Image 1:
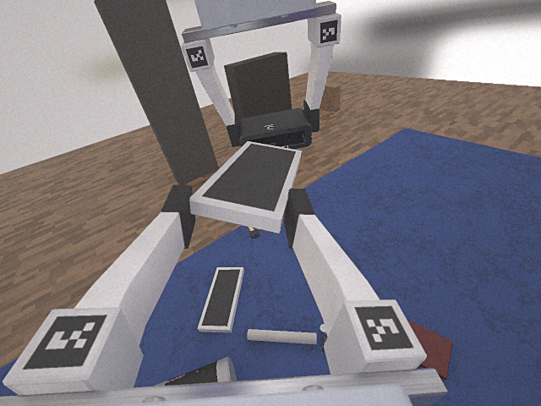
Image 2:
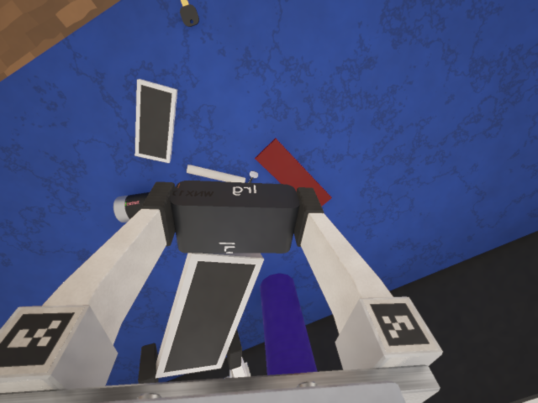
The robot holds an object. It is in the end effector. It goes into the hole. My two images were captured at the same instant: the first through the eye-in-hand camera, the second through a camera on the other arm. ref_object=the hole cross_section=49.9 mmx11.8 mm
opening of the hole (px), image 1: (276, 142)
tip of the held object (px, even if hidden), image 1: (273, 150)
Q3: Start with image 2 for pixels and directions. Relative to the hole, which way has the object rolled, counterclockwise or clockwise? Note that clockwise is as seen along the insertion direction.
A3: clockwise
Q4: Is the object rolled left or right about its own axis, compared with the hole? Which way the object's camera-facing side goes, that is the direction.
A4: right
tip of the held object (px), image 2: (229, 251)
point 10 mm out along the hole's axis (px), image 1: (278, 147)
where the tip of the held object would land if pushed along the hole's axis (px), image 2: (229, 238)
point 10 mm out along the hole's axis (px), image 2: (236, 251)
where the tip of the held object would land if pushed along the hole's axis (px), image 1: (272, 144)
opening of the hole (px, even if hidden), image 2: (236, 239)
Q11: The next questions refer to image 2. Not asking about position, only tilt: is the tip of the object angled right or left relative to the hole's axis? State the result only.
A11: right
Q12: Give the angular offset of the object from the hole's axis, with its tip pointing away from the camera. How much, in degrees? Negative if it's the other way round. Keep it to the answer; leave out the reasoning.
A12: 15
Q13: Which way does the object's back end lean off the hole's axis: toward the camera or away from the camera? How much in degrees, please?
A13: toward, 15°
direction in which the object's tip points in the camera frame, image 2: [0.34, -0.90, -0.28]
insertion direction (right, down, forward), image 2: [0.10, -0.82, -0.56]
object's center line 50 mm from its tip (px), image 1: (259, 173)
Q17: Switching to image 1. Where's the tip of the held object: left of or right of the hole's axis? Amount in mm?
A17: left, 4 mm
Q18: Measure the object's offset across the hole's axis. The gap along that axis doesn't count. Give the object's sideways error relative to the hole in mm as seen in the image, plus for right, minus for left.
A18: -4 mm
